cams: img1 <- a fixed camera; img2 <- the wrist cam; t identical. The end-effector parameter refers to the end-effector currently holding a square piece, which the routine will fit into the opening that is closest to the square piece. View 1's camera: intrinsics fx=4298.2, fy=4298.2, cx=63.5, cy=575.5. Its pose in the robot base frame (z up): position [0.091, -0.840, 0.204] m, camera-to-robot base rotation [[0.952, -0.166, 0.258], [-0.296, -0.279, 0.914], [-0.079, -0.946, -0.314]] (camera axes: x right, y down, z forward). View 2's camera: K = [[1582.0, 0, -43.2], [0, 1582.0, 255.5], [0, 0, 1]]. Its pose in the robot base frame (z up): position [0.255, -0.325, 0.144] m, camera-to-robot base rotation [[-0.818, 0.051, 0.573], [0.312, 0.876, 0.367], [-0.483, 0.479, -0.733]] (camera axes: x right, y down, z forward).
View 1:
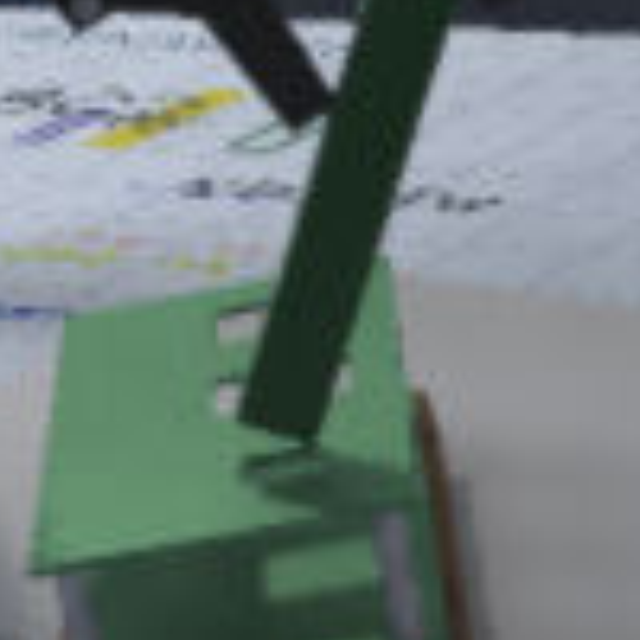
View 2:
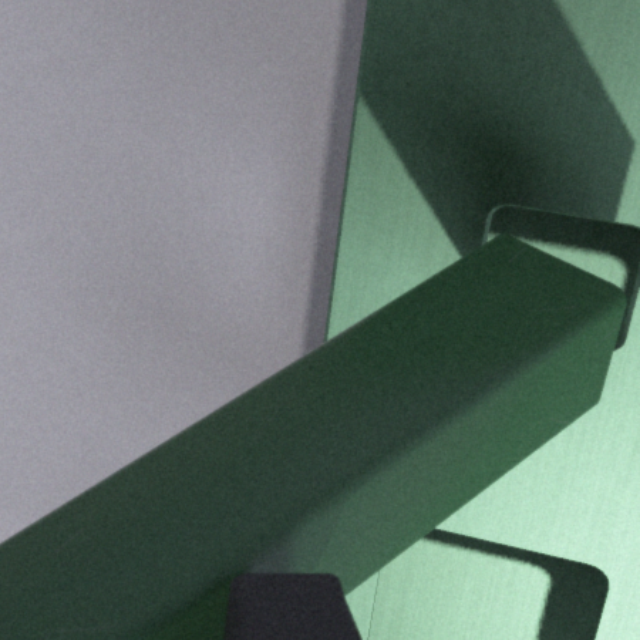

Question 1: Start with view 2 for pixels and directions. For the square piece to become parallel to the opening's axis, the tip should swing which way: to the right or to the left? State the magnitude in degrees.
Left, 27.7 degrees
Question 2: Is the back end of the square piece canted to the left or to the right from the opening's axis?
Left
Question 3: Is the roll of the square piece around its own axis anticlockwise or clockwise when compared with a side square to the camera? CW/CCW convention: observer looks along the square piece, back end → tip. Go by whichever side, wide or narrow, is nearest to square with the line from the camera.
Anticlockwise
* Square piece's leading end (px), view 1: [275, 425]
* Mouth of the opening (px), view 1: [283, 463]
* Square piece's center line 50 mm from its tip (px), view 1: [375, 111]
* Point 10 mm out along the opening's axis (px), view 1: [270, 401]
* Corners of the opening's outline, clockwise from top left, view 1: [241, 459], [324, 443], [326, 468], [241, 484]
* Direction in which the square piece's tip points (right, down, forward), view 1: [-0.28, 0.91, 0.32]
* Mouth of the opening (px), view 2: [556, 279]
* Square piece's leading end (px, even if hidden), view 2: [551, 316]
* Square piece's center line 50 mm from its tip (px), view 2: [152, 590]
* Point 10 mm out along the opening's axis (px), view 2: [548, 340]
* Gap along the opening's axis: 6.2 mm
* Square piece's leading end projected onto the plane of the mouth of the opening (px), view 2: [556, 280]
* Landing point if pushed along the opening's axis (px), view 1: [283, 463]
